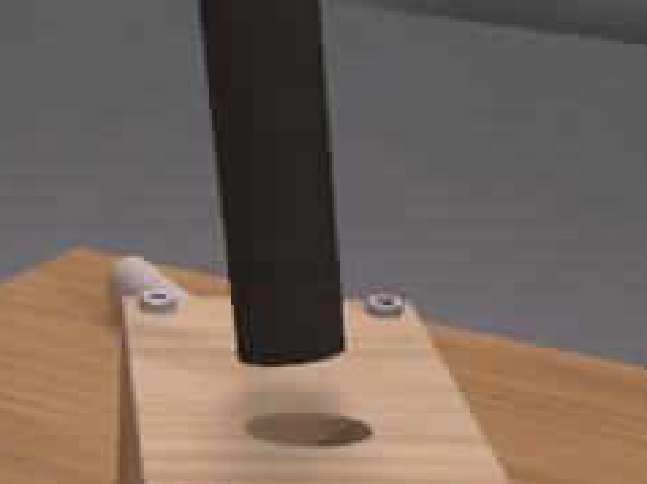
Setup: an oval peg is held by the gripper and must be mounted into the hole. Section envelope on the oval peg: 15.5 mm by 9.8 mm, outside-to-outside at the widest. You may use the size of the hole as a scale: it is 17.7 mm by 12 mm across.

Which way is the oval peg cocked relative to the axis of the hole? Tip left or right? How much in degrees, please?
10 degrees right

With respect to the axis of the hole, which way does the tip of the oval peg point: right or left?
right

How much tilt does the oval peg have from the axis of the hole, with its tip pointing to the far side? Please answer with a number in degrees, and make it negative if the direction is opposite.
+1

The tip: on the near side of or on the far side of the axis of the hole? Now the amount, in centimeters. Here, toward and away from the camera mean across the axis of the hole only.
1.58 cm to the far side
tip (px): (291, 353)
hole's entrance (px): (308, 429)
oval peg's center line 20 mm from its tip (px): (278, 216)
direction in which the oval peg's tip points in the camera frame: [0.13, 0.85, 0.51]
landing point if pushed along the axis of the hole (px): (288, 385)
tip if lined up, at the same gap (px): (311, 395)
